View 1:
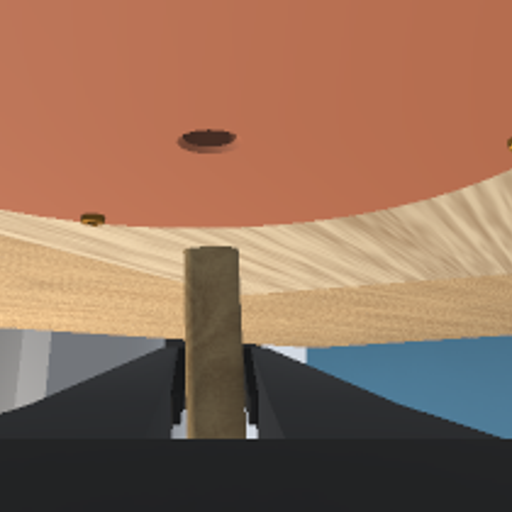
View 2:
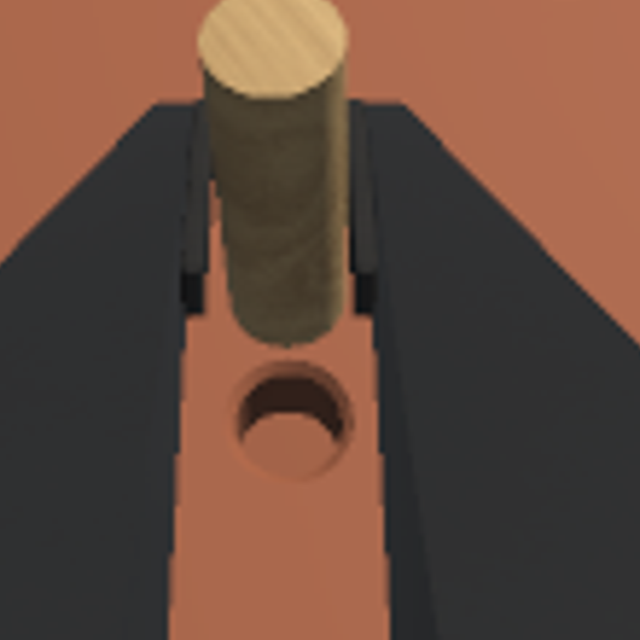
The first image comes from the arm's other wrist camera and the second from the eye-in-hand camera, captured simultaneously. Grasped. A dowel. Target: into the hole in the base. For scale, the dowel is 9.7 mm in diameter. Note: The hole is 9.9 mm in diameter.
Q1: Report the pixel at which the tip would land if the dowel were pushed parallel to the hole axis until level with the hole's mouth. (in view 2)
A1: x=286, y=385

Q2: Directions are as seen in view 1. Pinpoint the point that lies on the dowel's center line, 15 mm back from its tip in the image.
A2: x=213, y=340

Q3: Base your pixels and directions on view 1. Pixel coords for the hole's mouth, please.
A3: x=209, y=142

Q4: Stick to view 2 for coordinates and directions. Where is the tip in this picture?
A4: x=287, y=295

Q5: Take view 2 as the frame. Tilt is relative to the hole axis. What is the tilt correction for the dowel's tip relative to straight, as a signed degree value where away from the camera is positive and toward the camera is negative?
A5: +4°

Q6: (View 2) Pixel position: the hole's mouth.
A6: x=288, y=420

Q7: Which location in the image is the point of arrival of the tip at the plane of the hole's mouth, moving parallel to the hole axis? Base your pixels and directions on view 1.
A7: x=211, y=148

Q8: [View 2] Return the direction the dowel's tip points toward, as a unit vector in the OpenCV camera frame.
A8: [0.03, 0.62, 0.78]

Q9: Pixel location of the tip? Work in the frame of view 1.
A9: x=210, y=250

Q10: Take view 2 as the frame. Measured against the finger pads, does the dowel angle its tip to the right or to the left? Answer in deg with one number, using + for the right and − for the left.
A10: 2

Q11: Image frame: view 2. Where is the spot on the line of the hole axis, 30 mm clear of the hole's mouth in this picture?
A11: x=290, y=271

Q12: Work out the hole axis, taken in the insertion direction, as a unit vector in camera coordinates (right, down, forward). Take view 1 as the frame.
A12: [0.00, -0.92, 0.39]

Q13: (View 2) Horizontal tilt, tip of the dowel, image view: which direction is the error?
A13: Right

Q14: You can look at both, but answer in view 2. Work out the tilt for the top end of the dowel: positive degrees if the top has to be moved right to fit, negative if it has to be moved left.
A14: +2°

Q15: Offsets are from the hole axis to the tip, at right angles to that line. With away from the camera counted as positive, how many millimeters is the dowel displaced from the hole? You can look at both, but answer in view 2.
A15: 3 mm

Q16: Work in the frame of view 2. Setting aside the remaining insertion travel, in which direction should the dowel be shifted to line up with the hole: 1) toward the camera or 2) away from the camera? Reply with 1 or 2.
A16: 1

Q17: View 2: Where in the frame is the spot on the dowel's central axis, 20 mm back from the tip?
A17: x=279, y=155

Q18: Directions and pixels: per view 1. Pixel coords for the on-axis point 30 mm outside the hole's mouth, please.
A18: x=209, y=312

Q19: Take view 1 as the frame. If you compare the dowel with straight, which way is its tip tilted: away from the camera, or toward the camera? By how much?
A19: Toward the camera, 4 degrees

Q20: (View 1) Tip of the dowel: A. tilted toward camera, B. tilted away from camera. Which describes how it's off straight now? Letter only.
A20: A
